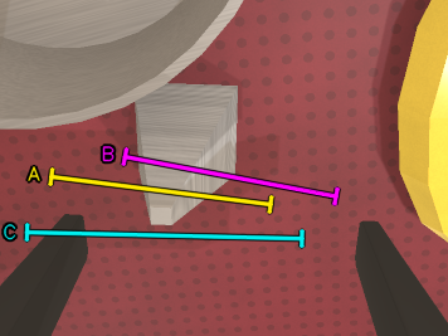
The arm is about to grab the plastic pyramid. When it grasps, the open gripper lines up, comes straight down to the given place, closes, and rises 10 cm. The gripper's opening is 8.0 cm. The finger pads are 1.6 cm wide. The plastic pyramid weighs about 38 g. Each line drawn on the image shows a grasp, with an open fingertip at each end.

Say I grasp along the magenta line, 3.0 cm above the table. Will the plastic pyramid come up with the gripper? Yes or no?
Yes
